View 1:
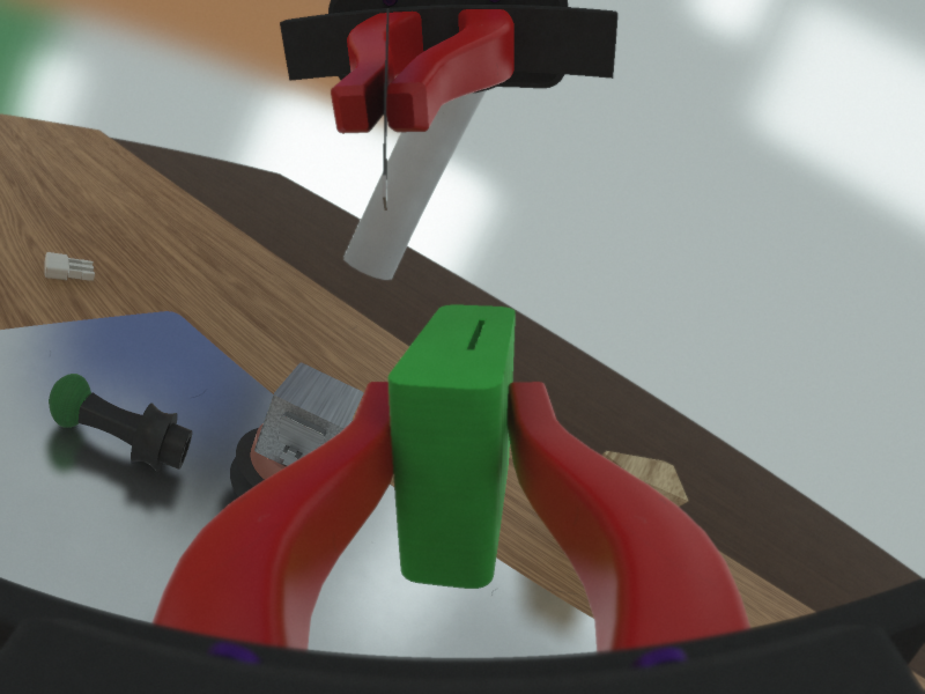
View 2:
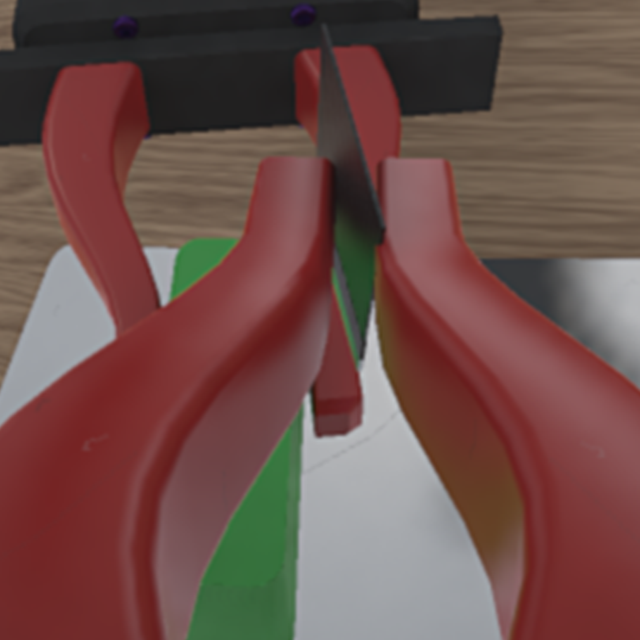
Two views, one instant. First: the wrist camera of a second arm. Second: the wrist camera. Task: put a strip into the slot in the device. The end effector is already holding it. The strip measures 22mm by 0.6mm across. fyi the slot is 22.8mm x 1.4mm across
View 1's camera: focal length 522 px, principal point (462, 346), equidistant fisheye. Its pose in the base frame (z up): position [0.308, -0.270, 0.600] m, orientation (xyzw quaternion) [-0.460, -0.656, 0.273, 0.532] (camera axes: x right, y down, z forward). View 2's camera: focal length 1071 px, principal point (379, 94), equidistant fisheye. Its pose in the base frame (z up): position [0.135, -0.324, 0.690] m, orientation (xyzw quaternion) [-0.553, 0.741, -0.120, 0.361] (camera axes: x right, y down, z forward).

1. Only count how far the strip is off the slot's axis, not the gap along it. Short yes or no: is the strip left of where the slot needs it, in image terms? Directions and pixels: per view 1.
Yes
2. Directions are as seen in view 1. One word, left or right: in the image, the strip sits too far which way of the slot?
left
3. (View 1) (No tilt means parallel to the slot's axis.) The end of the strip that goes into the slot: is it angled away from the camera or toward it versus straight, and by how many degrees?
Toward the camera, 9°
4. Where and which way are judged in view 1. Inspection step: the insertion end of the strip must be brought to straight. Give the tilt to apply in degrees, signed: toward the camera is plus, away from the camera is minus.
-9°
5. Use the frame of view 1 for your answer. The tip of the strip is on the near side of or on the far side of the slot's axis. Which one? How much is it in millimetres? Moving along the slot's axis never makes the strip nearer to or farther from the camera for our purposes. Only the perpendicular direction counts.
near side, 1.5 mm
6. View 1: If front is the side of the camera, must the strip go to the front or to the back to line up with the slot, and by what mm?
To the back, 1.5 mm.
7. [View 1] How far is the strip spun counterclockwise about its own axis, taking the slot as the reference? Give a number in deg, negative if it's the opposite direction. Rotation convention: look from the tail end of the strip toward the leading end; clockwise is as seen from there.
+16
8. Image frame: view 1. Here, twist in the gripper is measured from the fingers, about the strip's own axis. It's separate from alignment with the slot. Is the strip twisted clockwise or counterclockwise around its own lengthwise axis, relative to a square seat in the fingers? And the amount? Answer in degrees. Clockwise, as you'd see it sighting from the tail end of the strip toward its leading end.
counterclockwise, 15°
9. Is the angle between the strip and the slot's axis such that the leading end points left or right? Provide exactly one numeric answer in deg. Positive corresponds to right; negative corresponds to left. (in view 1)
0
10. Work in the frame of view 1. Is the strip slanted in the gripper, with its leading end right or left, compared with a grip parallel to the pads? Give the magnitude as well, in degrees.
right, 3°
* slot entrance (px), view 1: (476, 332)
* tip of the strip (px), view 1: (385, 204)
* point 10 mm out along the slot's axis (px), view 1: (477, 286)
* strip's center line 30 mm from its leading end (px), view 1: (386, 64)
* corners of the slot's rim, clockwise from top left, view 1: (479, 318), (485, 319), (473, 349), (466, 349)
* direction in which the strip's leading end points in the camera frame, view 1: [0.00, 0.99, 0.15]
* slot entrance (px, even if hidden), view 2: (205, 417)
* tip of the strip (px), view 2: (336, 287)
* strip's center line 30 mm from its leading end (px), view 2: (348, 163)
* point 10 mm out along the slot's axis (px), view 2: (198, 385)
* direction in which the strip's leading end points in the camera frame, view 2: [-0.07, 0.55, 0.83]
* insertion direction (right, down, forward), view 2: [-0.04, 0.68, 0.74]
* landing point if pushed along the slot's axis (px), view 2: (335, 389)
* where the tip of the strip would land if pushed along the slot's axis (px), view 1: (388, 335)
